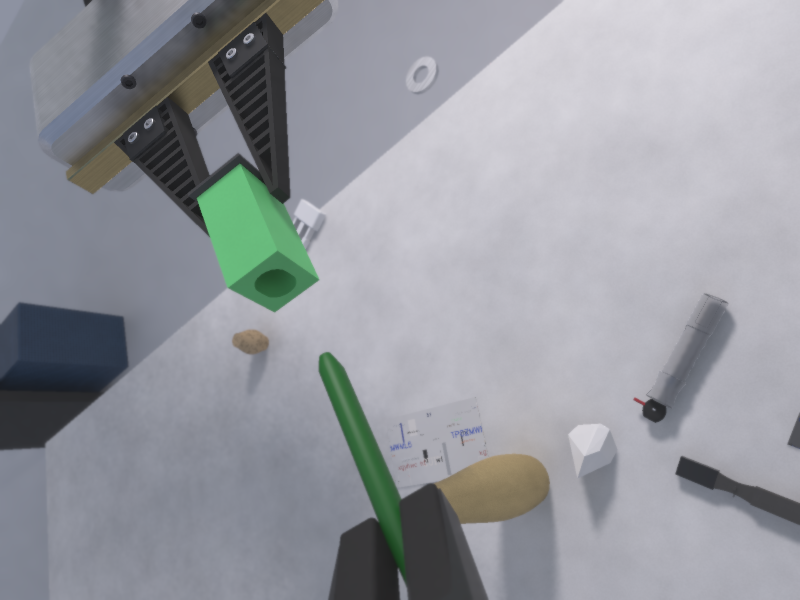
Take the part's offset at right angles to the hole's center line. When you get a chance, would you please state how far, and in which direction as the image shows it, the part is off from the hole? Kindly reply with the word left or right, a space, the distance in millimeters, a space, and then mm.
right 5 mm
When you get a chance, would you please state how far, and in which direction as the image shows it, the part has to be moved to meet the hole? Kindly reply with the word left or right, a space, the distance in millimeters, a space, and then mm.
left 5 mm
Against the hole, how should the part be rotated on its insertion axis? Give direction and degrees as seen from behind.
Anticlockwise 8°
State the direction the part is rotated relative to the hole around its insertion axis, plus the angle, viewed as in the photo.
clockwise, 8°
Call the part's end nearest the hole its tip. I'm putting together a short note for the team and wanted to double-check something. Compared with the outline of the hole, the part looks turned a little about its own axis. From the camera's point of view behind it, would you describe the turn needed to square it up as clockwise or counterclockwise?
Counterclockwise
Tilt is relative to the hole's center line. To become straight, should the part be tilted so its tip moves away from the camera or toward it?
It should be tilted so its tip moves toward the camera.
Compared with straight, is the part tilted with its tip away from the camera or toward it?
It's tilted with its tip away from the camera.
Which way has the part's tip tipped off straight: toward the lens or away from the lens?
Away from the lens, by 4°.
